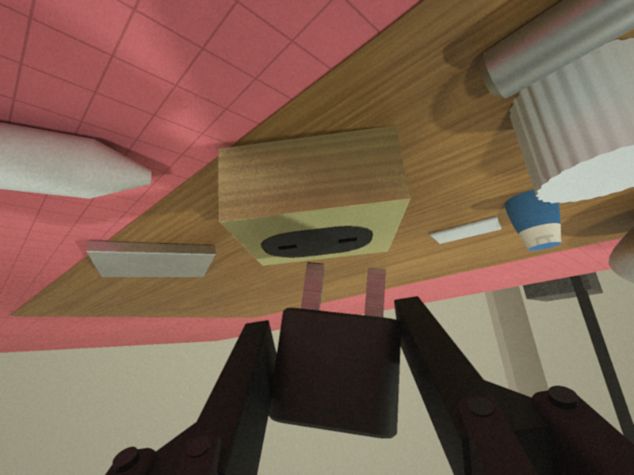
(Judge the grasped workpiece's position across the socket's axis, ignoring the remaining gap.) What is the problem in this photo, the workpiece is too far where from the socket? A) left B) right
B
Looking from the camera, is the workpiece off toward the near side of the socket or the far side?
Far side
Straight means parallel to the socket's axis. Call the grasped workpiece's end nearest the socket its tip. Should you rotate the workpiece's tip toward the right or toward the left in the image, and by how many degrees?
Toward the left, 12°
